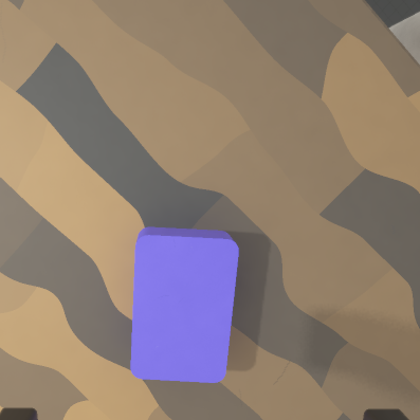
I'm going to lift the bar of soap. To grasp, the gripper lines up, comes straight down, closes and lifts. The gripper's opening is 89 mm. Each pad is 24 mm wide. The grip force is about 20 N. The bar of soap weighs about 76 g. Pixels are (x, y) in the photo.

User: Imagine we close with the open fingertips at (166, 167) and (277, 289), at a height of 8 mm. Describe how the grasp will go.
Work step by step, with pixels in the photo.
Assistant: Way in: clear.
The fingers overlap it by 16 mm from their tips.
They meet a corner or a slope.
That's too steep for friction to hold.
Answer: It slips out as the fingers close.
